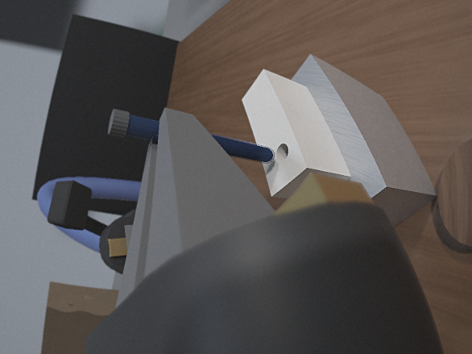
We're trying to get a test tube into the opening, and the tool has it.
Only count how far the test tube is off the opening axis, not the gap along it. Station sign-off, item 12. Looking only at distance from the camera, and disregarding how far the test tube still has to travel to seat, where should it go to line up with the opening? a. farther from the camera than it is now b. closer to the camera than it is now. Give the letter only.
b
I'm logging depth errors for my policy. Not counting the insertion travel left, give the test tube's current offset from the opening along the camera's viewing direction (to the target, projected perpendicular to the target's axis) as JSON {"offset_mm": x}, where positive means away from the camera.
{"offset_mm": 3.2}
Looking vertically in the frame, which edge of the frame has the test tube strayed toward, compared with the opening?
The bottom edge
